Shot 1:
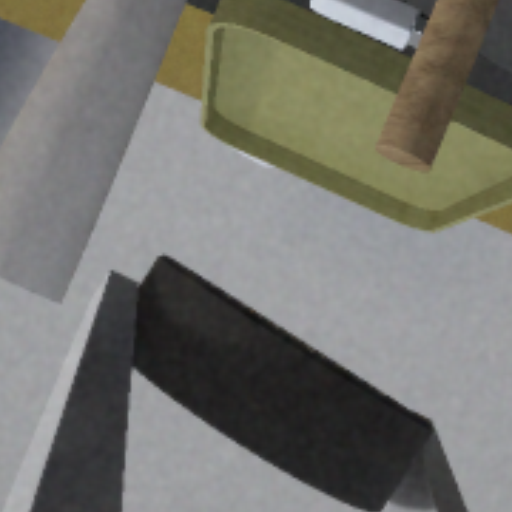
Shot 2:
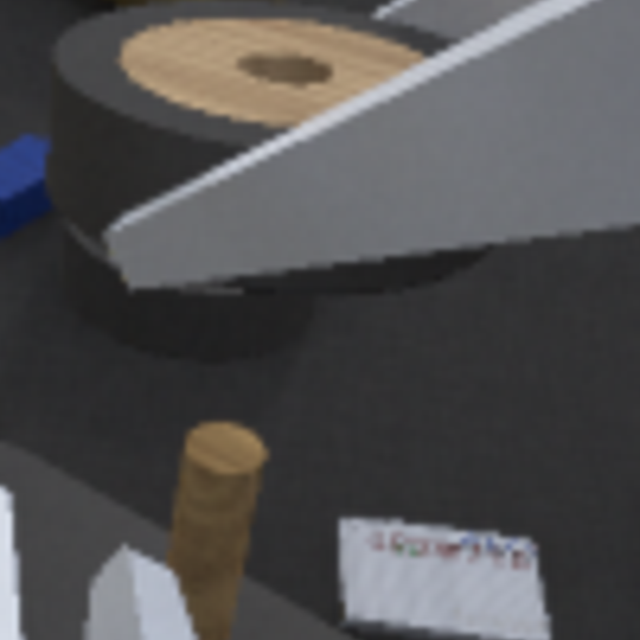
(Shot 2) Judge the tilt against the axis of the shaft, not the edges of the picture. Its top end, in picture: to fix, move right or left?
right
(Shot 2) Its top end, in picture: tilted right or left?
left
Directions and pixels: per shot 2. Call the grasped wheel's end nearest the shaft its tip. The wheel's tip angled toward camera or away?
toward
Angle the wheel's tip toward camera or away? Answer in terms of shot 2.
away
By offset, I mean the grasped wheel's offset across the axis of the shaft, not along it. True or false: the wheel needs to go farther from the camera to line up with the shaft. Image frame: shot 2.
False
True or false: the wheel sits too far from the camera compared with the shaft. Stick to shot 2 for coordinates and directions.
True
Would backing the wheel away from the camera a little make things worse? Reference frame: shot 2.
Yes
